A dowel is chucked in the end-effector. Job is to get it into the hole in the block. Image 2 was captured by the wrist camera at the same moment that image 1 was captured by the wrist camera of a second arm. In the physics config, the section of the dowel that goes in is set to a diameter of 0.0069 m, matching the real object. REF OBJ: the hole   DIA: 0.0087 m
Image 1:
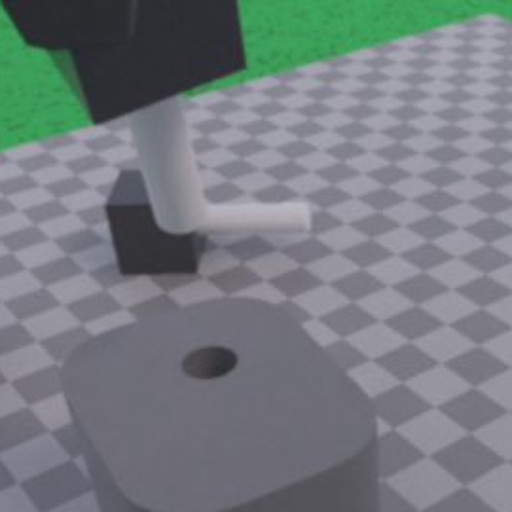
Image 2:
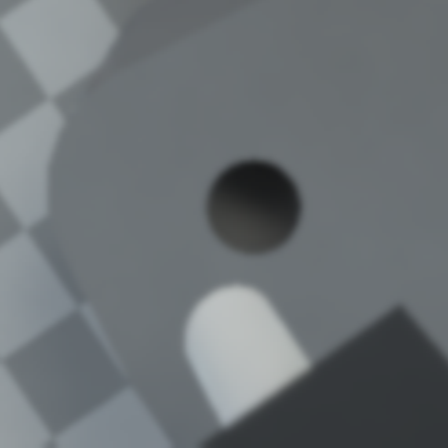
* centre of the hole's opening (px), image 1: (209, 362)
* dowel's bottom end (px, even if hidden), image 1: (182, 218)
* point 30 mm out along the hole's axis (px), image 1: (176, 177)
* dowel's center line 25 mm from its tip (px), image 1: (142, 63)
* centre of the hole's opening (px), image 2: (253, 207)
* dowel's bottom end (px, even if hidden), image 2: (228, 329)
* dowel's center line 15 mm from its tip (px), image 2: (283, 422)
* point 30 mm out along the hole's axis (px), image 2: (220, 363)
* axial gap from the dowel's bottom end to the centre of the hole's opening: 24.1 mm
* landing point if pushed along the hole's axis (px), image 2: (253, 209)
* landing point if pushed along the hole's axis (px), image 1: (208, 362)

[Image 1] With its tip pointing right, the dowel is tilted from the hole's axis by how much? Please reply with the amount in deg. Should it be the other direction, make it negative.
3

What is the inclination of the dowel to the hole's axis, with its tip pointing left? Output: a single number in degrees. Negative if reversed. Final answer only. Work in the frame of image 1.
-3

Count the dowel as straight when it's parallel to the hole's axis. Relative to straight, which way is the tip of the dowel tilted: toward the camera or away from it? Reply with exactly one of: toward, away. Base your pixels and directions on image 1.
away

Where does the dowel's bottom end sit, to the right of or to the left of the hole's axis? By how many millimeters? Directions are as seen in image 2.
0.0 mm
